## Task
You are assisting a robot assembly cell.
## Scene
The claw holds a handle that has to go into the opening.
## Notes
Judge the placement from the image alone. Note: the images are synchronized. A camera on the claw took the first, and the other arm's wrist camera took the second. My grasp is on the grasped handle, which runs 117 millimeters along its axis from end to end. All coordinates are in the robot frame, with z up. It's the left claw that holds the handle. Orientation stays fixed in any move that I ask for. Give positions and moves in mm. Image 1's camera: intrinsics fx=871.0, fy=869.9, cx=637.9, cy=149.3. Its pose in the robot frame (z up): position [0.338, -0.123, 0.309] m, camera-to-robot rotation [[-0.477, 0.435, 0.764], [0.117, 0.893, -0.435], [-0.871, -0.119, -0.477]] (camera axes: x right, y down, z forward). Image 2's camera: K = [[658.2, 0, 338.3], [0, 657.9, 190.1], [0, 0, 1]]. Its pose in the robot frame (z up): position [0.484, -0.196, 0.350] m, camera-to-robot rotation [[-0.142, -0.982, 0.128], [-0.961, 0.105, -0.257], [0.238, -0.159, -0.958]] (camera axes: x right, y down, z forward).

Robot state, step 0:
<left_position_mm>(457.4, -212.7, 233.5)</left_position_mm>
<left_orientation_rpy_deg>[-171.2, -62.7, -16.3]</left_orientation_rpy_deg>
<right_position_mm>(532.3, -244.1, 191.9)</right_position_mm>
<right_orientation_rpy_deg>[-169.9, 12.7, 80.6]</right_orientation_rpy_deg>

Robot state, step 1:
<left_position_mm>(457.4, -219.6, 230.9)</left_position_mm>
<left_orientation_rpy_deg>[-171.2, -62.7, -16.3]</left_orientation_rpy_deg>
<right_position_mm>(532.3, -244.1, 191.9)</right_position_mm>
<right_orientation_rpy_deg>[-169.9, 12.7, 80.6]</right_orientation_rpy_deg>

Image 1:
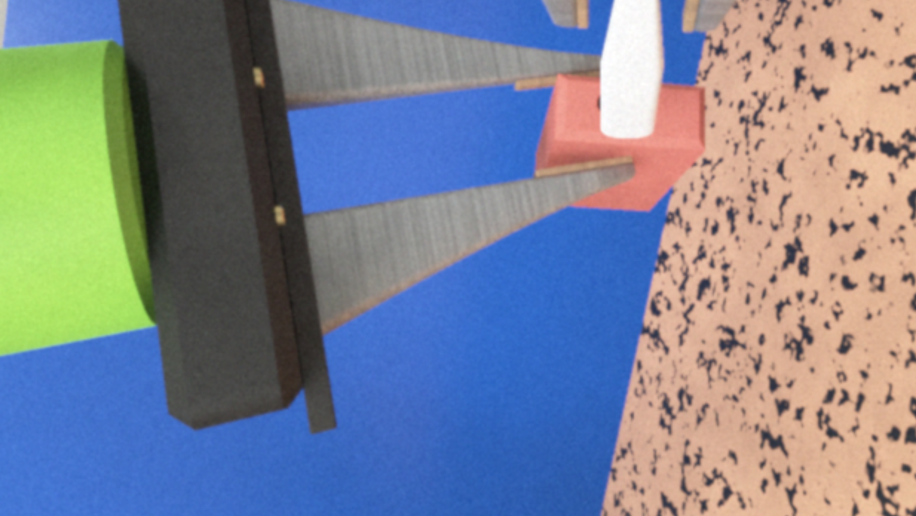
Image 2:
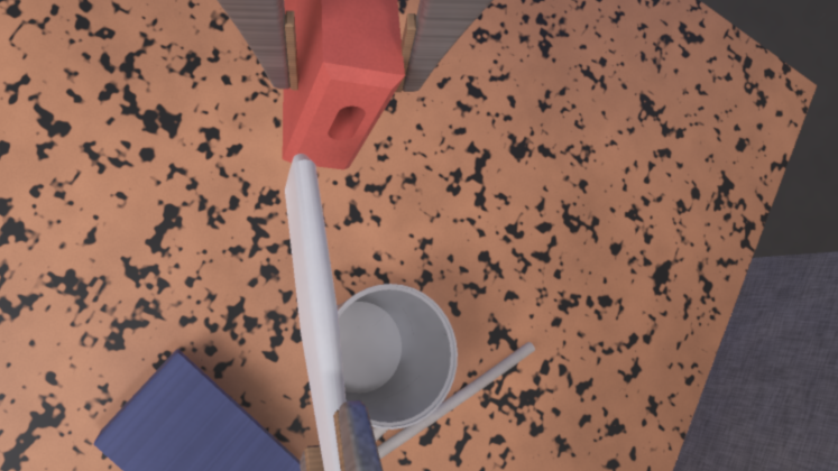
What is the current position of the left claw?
(457.4, -219.6, 230.9)

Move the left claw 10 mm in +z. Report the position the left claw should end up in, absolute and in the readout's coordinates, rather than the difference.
(457.4, -219.6, 240.9)
